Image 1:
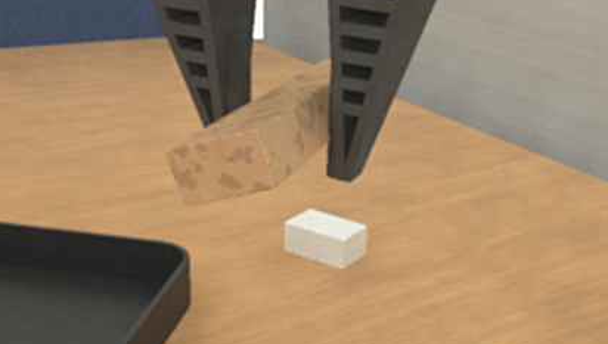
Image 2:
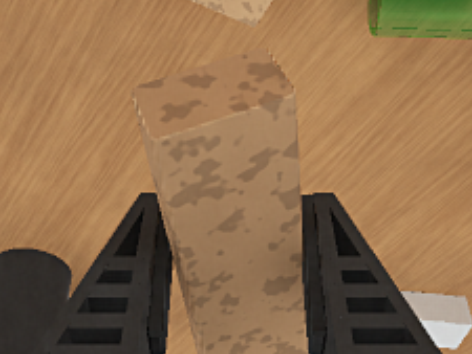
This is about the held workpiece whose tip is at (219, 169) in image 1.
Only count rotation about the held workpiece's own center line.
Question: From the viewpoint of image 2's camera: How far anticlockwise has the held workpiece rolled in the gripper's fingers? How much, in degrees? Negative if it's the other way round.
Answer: 21
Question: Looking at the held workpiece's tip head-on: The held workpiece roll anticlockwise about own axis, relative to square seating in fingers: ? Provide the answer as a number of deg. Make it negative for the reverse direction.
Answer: 21
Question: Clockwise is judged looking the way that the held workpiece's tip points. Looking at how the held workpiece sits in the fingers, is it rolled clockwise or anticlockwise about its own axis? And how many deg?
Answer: Clockwise, 21°
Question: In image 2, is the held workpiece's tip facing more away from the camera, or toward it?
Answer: Toward
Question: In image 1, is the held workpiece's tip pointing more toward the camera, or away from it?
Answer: Toward
